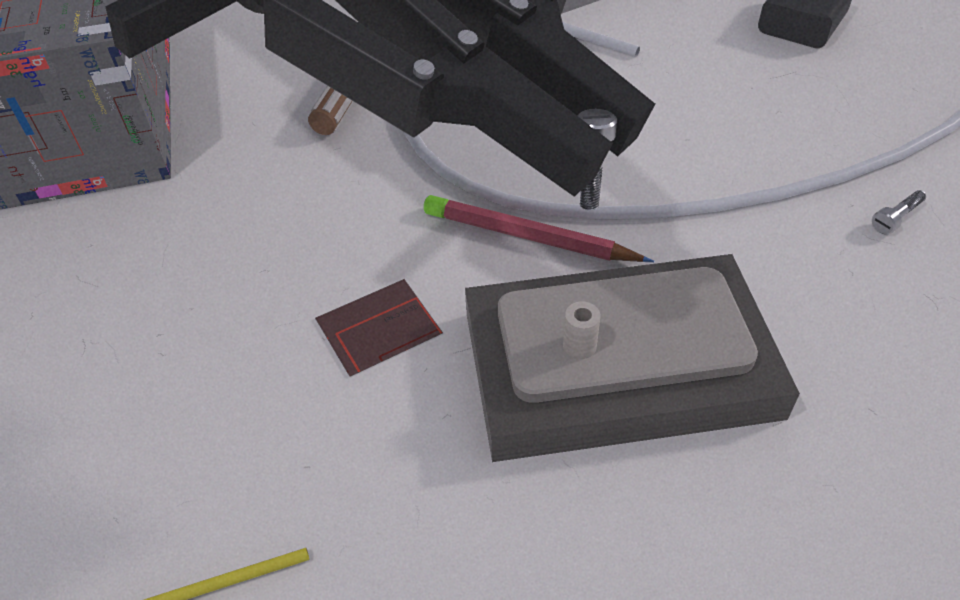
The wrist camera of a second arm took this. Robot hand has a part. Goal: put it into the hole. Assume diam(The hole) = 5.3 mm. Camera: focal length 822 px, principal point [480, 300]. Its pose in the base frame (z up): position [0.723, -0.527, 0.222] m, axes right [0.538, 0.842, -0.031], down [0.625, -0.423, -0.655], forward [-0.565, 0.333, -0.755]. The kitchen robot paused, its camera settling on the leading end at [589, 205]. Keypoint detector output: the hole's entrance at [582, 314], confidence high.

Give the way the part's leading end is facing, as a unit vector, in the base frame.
[0.13, -0.10, -0.99]

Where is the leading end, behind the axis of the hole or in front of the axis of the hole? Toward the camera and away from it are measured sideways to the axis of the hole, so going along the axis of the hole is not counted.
In front

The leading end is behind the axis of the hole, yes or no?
No

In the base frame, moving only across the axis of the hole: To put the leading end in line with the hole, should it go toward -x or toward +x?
-x

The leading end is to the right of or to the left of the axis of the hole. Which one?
Left

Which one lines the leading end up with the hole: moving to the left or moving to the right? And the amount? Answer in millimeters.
Right, 1.1 mm

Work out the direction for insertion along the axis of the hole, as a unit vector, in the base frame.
[0.00, 0.00, -1.00]

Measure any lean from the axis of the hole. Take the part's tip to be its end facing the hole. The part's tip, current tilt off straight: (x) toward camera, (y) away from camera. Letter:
x

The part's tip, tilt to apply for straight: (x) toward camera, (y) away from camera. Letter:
y
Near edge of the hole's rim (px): [582, 321]
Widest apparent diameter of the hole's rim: 18 px
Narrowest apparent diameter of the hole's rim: 14 px
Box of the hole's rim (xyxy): [573, 307, 591, 321]
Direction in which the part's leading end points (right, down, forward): [0.01, 0.77, 0.64]
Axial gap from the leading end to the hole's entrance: 45.4 mm
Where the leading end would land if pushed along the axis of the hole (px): [578, 320]
